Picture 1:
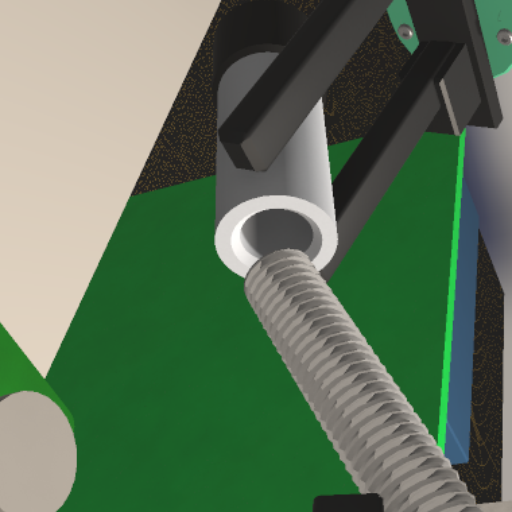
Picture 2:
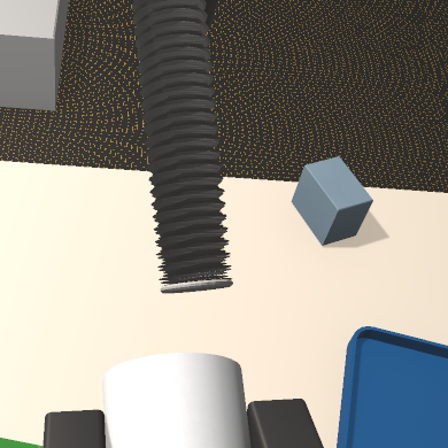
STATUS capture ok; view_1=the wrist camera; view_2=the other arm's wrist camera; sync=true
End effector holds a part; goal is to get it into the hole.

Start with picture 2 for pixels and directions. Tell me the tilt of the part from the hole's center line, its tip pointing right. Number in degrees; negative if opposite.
0
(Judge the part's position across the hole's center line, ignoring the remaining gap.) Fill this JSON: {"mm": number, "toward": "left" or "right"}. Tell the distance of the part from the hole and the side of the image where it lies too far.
{"mm": 7, "toward": "right"}
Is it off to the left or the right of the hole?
right
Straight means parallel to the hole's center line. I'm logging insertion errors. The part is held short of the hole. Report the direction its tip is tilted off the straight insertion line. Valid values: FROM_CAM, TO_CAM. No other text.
FROM_CAM
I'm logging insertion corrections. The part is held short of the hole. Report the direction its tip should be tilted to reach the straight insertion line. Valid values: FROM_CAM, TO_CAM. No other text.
TO_CAM
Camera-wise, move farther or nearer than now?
Farther
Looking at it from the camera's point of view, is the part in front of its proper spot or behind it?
front
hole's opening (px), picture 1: [277, 241]
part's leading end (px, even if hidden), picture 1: [277, 277]
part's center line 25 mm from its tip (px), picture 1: [326, 354]
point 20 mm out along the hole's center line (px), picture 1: [280, 305]
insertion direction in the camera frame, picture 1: [-0.13, -0.75, 0.64]
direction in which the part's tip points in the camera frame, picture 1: [-0.47, -0.63, 0.61]
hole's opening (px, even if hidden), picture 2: [171, 376]
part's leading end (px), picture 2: [196, 289]
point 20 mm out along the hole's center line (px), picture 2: [164, 286]
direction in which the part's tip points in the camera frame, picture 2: [0.10, 0.99, -0.03]
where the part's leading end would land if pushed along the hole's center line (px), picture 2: [205, 371]
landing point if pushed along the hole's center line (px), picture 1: [274, 219]
